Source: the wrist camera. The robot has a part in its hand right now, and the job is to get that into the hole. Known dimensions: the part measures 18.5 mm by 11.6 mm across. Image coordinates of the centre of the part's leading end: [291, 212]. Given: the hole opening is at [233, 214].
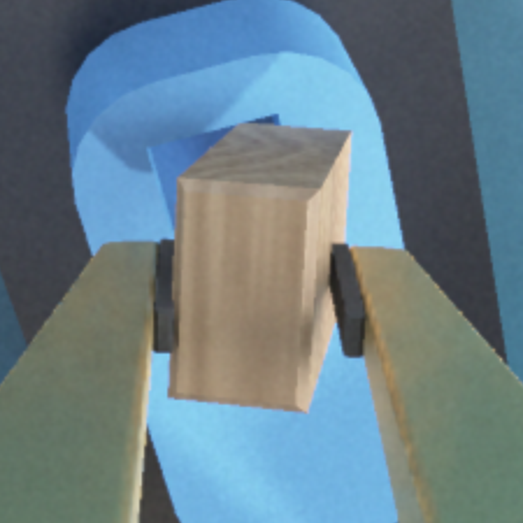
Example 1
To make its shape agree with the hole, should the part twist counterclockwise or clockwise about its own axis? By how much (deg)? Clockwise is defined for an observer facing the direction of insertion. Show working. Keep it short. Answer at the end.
Across its tip, its midline runs from [245, 208] to [338, 216]
Matched to the hole, that would run from [246, 220] to [337, 204]
So it's rolled about 15° clockwise
Answer: 15° counterclockwise
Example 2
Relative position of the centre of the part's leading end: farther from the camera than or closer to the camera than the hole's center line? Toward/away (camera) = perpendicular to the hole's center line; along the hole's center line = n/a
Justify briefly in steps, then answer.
Tip at [291, 212], hole at [233, 214]
Gap along the axis ≈ 6.1 mm
Pushed straight in, it lands at [281, 184]
Its miss has a component of 13.9 px closer to the camera
Scale that way ≈ 7.84 px/mm
Offset = 13.9 / 7.84 = 1.8 mm
Answer: Closer
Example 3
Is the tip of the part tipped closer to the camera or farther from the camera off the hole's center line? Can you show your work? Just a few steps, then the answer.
Tip at [291, 212]
30 mm back along its center line: [250, 282]
If it were straight, that would be at [355, 389]
The difference has a component of 111.9 px closer to the camera
At about 9.5 px/mm, that's 111.9 / 9.5 = 11.8 mm
Its tail end leans asin(11.8 / 30) = 23° that way, so its tip points farther from the camera
Answer: Farther
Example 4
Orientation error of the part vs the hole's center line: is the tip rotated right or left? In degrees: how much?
11° right
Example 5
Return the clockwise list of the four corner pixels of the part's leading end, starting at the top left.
[249, 130], [343, 137], [333, 294], [241, 285]
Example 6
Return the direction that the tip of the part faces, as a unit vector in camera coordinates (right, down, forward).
[0.18, -0.14, 0.97]
